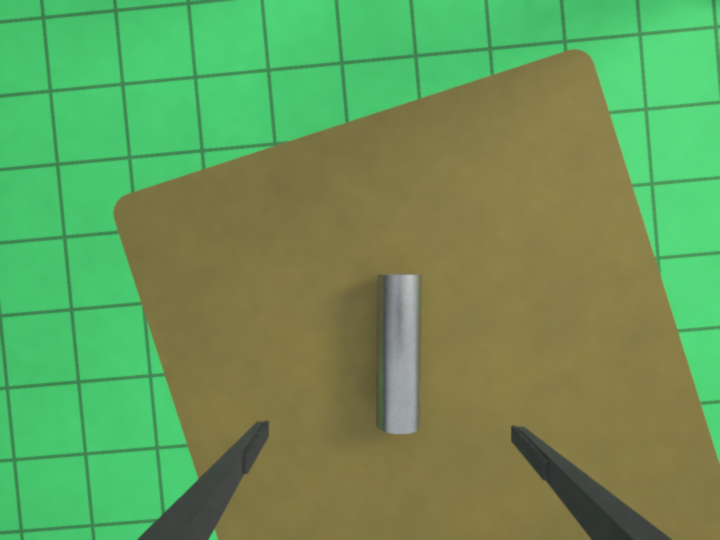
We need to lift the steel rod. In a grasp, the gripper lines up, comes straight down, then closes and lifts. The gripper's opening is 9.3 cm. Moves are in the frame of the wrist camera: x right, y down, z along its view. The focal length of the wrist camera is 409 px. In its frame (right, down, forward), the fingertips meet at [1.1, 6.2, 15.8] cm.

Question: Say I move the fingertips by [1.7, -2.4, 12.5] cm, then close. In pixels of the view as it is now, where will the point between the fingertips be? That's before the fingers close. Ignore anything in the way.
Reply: [400, 324]

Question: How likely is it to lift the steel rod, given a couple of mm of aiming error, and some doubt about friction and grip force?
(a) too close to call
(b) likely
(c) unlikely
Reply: b

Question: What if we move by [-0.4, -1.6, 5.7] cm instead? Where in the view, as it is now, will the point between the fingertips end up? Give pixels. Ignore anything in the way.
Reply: [373, 358]

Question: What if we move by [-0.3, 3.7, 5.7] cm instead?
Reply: [376, 459]

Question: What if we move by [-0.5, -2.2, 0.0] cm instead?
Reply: [375, 373]

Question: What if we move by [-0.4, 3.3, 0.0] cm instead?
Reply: [379, 516]
